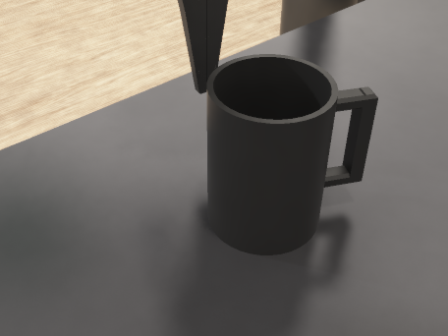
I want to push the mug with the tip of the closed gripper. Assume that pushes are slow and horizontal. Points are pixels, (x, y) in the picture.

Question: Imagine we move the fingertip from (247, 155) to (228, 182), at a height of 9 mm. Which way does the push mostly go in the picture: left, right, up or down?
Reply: down

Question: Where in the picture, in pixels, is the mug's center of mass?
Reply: (276, 161)

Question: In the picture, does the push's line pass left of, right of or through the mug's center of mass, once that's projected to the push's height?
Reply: Left of it

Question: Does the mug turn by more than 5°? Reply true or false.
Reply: true
